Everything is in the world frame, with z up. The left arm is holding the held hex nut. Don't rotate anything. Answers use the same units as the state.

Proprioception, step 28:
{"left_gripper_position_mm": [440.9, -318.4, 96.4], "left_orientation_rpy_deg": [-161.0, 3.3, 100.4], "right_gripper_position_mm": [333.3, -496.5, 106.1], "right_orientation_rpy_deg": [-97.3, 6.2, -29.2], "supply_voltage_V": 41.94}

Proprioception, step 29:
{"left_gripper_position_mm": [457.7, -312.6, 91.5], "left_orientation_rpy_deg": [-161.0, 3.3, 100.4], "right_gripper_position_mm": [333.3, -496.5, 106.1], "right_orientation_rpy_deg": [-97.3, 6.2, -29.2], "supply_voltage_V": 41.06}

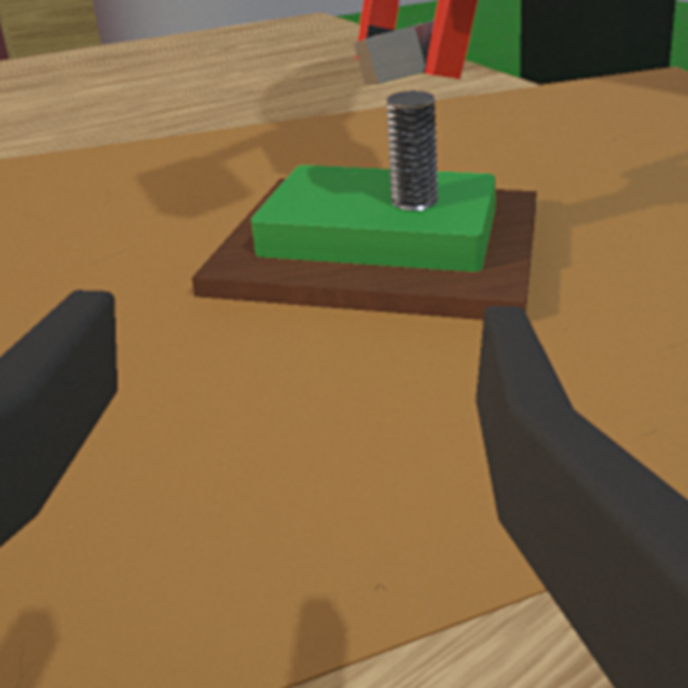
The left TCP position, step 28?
[440.9, -318.4, 96.4]
